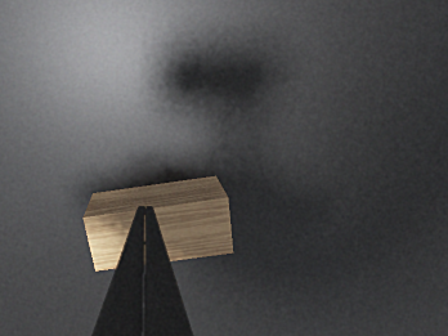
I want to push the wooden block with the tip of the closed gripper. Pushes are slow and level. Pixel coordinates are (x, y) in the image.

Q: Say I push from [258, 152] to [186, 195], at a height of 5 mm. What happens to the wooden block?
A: It slides along with almost no turn.
